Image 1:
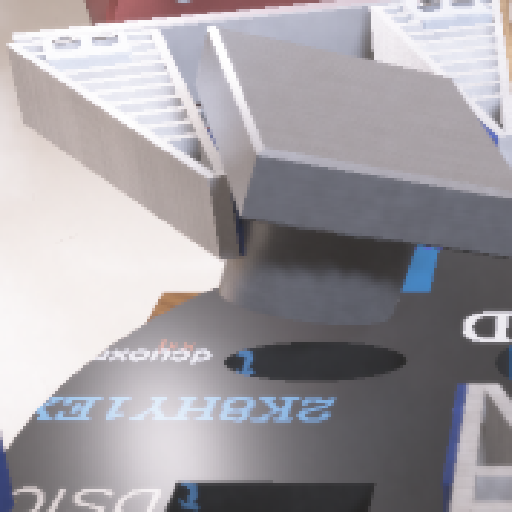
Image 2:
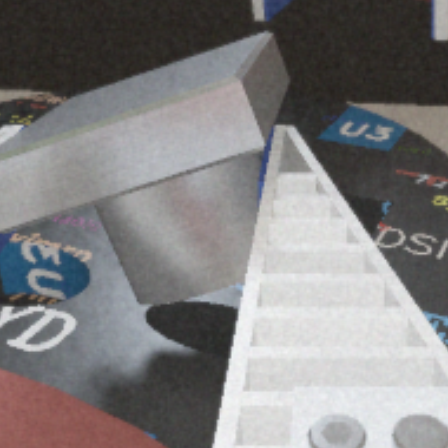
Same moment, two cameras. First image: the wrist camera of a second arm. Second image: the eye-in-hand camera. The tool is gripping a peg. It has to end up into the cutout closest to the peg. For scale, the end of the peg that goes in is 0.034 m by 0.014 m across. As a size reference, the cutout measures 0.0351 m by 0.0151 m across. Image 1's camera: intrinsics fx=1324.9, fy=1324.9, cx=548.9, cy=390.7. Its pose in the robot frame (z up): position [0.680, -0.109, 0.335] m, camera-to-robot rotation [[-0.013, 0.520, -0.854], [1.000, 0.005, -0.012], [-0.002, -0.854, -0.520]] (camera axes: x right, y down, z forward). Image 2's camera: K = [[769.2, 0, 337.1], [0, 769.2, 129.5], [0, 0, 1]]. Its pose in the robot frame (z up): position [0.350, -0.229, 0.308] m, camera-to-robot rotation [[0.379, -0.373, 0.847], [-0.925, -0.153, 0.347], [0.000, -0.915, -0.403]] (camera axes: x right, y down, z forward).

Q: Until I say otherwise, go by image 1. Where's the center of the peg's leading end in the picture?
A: (307, 302)

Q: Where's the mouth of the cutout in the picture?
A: (315, 361)

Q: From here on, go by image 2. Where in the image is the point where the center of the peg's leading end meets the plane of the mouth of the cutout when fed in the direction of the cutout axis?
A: (220, 328)

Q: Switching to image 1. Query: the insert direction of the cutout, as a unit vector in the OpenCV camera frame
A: [0.00, 0.85, 0.52]

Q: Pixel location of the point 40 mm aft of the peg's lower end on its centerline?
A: (367, 110)

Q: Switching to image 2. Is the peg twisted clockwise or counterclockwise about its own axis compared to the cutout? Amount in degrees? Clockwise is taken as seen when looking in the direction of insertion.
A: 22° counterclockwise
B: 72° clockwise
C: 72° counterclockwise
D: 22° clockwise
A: A

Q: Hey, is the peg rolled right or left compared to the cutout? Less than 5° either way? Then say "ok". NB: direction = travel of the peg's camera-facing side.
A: Right

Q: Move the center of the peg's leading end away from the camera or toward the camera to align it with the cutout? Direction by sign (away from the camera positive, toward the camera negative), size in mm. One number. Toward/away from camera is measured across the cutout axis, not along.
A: 0

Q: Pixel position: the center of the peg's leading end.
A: (216, 276)

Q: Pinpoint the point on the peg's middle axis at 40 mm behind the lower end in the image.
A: (138, 90)

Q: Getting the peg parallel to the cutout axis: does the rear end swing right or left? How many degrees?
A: Right, 17°

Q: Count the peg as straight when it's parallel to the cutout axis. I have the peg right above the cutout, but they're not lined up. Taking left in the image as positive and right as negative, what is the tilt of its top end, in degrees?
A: 17°

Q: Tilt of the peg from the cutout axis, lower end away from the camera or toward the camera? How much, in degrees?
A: Toward, 12°

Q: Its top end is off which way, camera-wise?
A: Away from the camera.

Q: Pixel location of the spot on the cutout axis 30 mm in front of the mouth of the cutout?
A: (209, 200)

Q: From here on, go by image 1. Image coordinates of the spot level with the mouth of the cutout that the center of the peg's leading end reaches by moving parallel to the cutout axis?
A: (314, 361)

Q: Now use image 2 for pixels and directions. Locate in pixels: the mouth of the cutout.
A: (219, 328)
